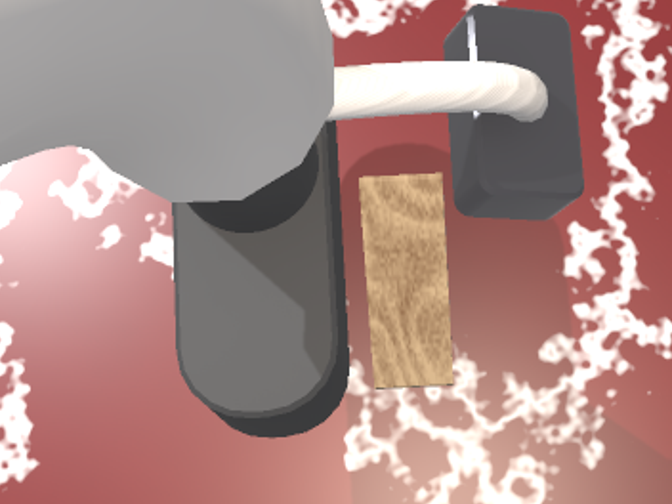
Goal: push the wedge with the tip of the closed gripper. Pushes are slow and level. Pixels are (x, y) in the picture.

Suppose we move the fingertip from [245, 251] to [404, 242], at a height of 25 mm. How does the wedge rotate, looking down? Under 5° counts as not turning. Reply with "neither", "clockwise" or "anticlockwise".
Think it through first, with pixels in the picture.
In the picture, it goes mostly right.
The center of mass is at [407, 262]. Projected to the push's height, it's at [406, 256].
The push's line passes above the center of mass.
Pushing right, above the center of mass, turns it clockwise.
Answer: clockwise
